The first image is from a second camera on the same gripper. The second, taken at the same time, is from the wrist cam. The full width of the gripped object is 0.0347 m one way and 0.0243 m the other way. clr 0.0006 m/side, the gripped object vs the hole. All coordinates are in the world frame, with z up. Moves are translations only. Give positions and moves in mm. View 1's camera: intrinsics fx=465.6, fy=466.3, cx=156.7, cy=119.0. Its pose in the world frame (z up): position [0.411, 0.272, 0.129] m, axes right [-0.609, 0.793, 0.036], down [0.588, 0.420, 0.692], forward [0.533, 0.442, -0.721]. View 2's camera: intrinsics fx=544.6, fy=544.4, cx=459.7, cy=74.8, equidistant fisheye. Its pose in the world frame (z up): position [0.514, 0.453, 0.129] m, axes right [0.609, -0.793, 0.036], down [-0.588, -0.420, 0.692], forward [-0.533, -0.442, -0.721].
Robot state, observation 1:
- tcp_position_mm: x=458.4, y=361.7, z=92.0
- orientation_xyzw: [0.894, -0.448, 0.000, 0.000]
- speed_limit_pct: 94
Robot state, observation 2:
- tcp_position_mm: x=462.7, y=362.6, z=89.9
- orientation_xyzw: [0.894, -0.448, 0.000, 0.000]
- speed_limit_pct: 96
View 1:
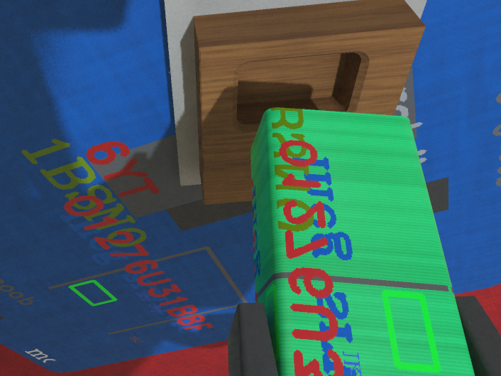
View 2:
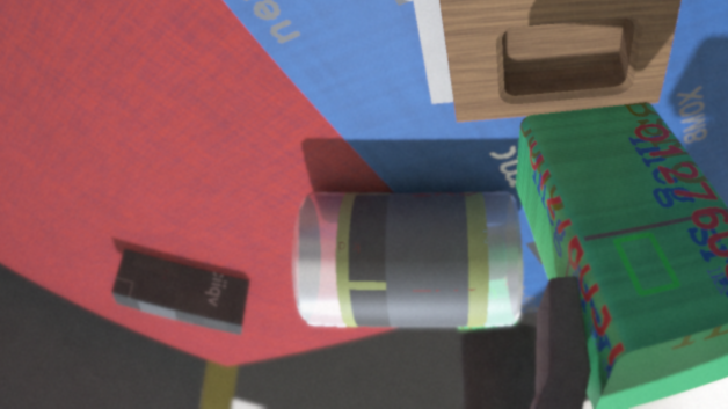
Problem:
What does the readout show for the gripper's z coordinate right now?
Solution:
89.9 mm
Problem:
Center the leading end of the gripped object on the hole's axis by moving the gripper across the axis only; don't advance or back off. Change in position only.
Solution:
x=4.7, y=4.3, z=0.0
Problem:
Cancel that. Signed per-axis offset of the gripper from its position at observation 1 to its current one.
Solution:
x=4.3, y=0.9, z=-2.1
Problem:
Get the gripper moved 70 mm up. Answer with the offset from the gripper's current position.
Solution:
x=0.0, y=0.0, z=70.0
